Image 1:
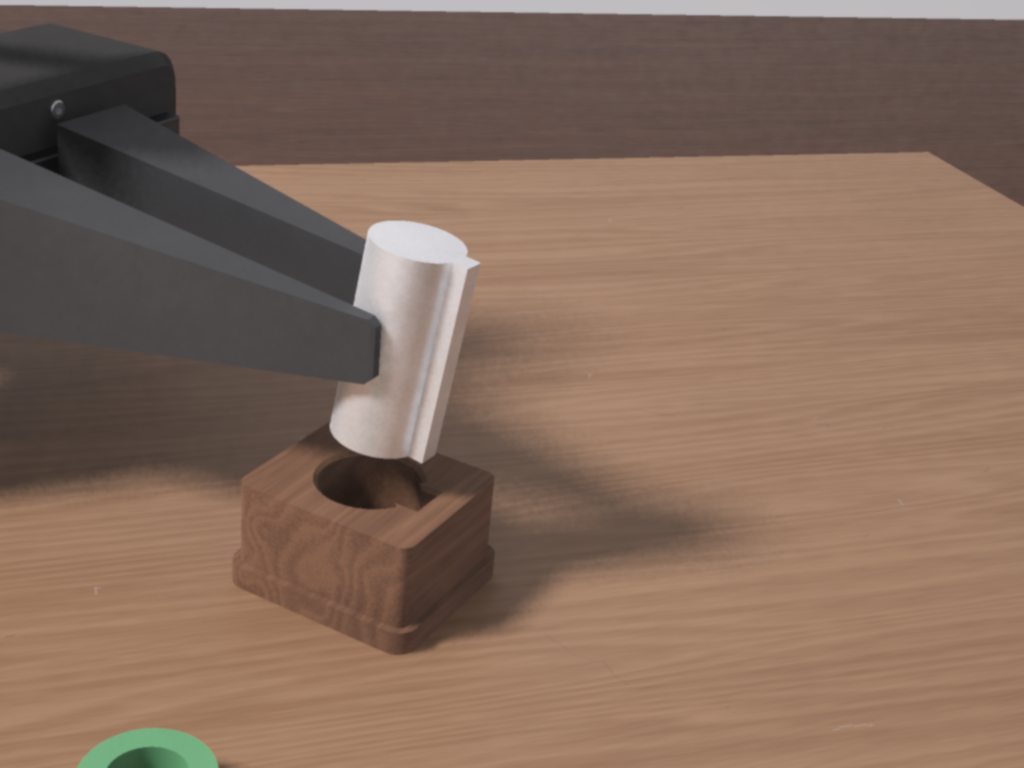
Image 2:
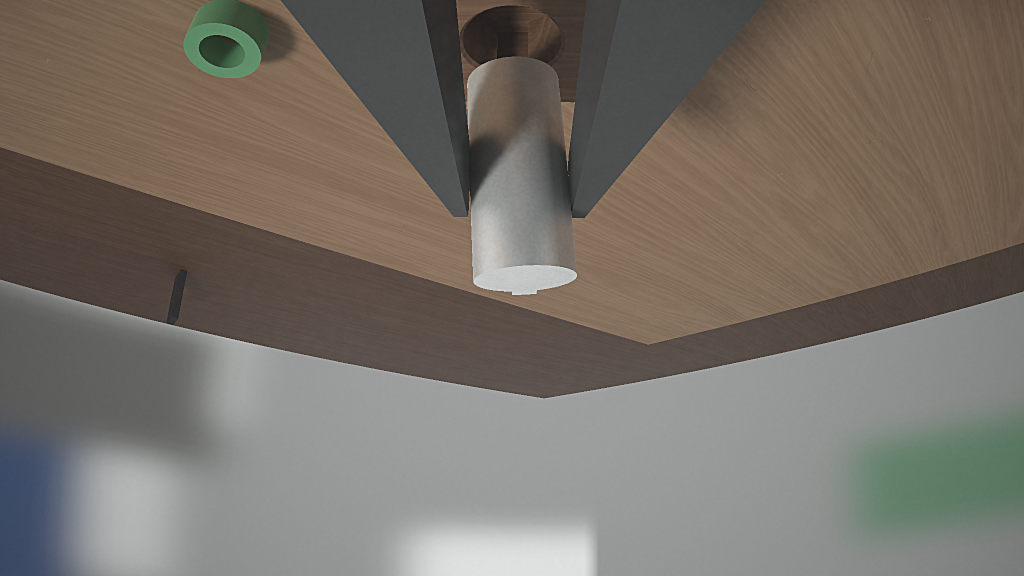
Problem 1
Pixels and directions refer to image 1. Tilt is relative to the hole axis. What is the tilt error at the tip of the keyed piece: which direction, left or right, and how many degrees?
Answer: Left, 8°
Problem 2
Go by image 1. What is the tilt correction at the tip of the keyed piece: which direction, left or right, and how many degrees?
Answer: Right, 8°
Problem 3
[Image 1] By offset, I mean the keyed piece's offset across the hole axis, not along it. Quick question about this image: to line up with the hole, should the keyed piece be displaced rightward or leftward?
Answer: It should be displaced leftward.
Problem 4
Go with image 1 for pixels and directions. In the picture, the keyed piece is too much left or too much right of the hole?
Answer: Too much right
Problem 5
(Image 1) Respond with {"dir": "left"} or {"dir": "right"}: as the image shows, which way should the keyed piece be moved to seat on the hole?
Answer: {"dir": "left"}
